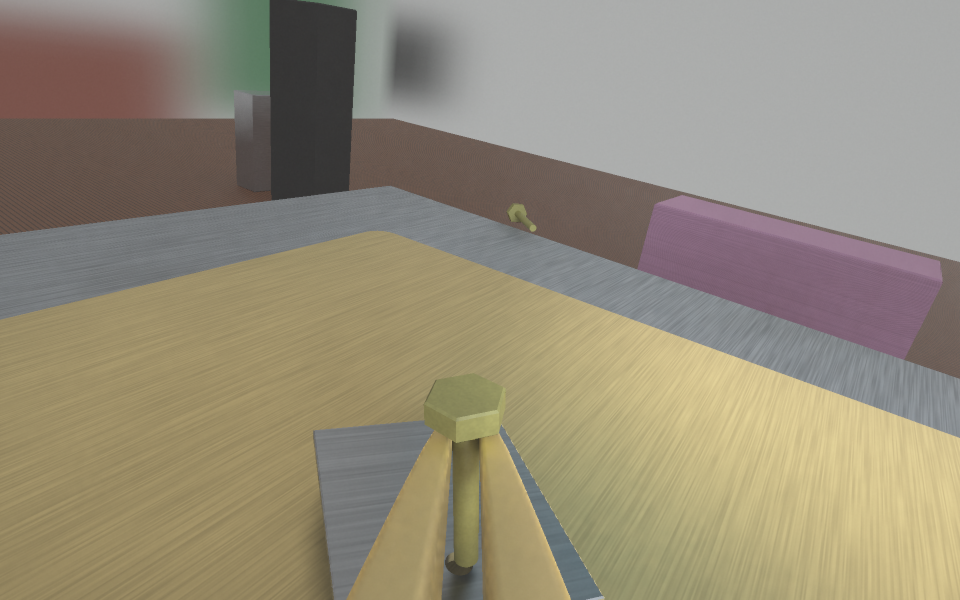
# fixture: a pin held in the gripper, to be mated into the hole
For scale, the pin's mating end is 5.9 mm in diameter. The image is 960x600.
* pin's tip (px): [466, 557]
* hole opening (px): [459, 563]
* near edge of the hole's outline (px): [457, 575]
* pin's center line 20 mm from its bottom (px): [466, 493]
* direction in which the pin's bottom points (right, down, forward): [-0.01, 0.91, 0.41]
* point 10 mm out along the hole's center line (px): [464, 532]
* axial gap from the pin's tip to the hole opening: 2 mm
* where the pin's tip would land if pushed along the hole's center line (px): [465, 564]
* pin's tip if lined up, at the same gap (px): [460, 556]
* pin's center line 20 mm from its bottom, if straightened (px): [477, 493]
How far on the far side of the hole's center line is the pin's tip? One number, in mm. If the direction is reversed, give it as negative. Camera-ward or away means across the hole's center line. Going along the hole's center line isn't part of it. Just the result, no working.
0
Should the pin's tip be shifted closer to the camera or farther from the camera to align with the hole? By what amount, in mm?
0 mm
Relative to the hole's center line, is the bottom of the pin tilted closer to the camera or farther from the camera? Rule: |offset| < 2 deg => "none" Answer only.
none
